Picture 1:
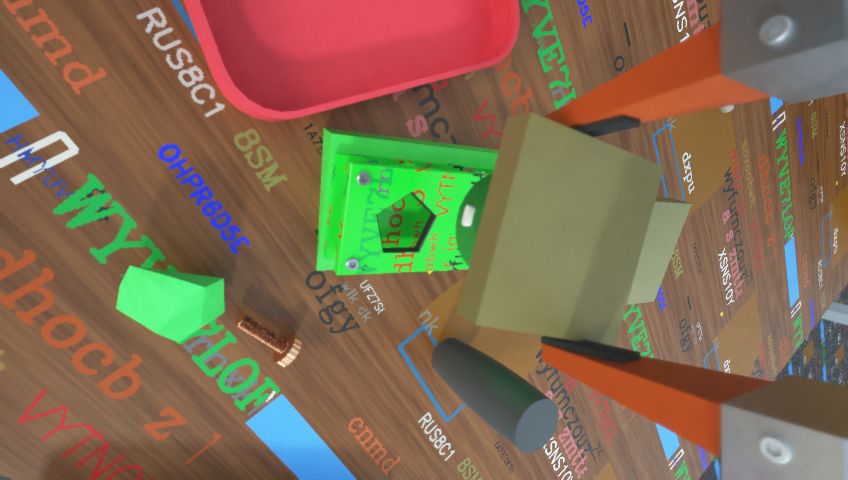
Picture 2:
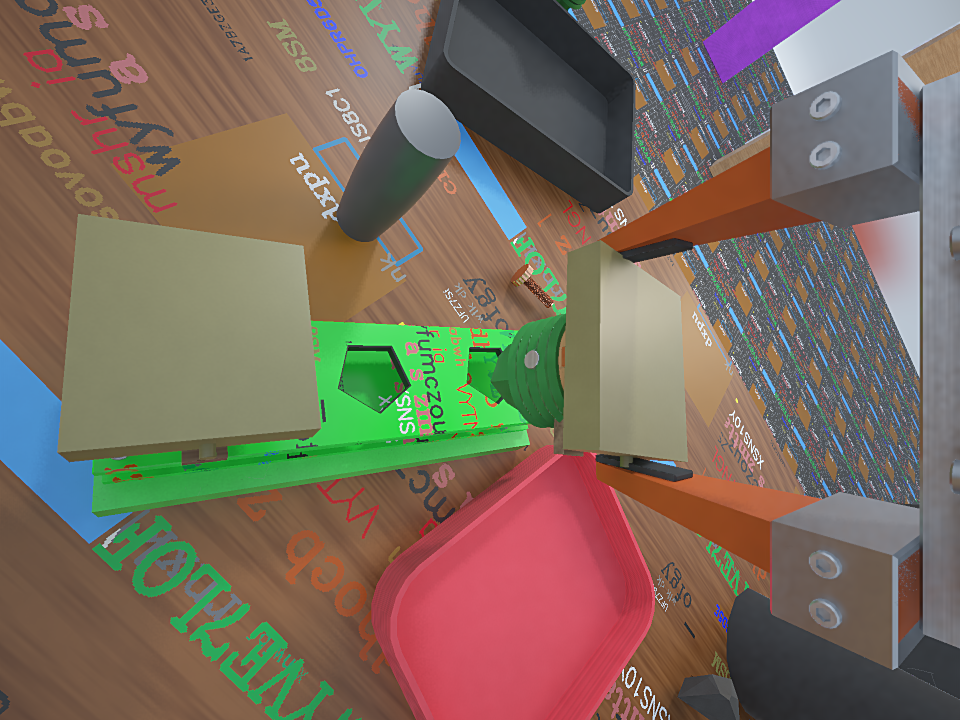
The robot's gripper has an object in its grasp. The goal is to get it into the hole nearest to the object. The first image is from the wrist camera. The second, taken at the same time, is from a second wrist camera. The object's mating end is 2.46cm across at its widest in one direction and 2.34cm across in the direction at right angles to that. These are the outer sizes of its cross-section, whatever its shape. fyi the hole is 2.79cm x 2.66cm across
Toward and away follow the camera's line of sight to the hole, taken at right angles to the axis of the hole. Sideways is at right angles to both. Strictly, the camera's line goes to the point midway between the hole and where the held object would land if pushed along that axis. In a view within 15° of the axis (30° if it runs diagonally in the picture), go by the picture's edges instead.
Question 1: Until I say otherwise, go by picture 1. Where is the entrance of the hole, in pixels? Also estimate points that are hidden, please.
[406, 226]
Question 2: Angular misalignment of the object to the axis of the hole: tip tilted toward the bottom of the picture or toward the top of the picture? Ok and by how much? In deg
down, 8 deg
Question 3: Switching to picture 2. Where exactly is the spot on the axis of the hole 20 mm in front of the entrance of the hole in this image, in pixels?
[517, 356]
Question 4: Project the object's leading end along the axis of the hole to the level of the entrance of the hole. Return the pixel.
[469, 399]
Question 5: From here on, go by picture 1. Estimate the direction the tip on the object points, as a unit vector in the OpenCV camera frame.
[-0.37, -0.13, 0.92]
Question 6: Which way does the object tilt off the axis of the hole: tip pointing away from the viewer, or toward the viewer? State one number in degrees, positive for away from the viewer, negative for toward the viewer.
13
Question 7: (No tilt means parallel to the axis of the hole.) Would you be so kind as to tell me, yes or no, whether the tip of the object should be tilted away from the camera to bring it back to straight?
No
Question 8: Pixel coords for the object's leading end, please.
[477, 221]
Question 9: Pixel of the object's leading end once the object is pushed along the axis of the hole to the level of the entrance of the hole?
[440, 200]
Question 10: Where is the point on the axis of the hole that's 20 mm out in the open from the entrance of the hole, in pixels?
[428, 243]
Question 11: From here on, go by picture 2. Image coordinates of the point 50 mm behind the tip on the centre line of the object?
[629, 361]
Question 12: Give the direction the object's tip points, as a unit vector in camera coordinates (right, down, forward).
[-0.67, 0.13, 0.73]
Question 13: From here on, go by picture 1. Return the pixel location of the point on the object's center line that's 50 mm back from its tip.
[563, 237]
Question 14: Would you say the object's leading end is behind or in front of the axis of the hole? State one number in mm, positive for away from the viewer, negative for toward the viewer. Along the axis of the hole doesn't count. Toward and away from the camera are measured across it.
7.5
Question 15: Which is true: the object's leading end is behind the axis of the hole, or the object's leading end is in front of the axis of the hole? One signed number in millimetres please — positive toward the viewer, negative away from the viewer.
-7.5
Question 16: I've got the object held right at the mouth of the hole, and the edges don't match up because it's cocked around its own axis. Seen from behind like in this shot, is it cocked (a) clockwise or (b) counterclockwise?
a
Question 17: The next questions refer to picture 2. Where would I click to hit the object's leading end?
[507, 378]
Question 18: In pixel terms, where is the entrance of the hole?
[491, 372]
